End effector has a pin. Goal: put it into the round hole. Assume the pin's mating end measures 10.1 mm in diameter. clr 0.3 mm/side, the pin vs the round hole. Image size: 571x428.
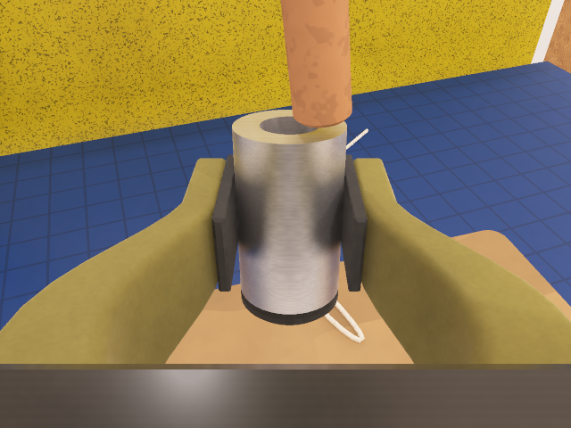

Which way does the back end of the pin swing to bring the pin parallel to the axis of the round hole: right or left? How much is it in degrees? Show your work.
Tip at (322, 116)
10 mm back along its center line: (318, 59)
If it were straight, that would be at (324, 56)
The difference has a component of 6.1 px left
At about 6.2 px/mm, that's 6.1 / 6.2 = 1.0 mm
Its back end leans asin(1.0 / 10) = 6° that way, so its tip points right
Final answer: 6° right
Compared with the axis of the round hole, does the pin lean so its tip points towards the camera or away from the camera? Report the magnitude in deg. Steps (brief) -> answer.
If it were straight, the pin would be seen about 74° from end-on
It's seen about 65° from end-on
Its back end leans 74 - 65 = 9° towards the camera, so its tip points away from the camera
Final answer: 9° away
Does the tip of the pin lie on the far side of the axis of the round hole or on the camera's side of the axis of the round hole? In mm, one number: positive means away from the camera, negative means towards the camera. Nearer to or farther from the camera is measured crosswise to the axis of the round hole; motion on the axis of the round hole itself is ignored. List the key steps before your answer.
Tip at (322, 116), round hole at (289, 125)
Gap along the axis ≈ 2.2 mm
Pushed straight in, it lands at (322, 129)
Its miss has a component of 3.8 px towards the camera
Scale that way ≈ 1.71 px/mm
Offset = 3.8 / 1.71 = 2.2 mm
Final answer: -2.2
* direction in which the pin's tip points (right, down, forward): [0.10, 0.81, 0.57]
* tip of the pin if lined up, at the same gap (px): (289, 112)
